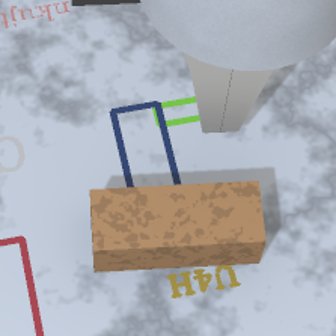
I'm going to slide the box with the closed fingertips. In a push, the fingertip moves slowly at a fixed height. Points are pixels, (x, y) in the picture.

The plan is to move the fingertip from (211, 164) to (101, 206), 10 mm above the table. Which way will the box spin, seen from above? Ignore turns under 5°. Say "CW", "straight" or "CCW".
CCW

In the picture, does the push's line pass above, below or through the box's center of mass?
Above it

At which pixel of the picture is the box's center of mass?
(175, 226)

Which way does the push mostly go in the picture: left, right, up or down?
left
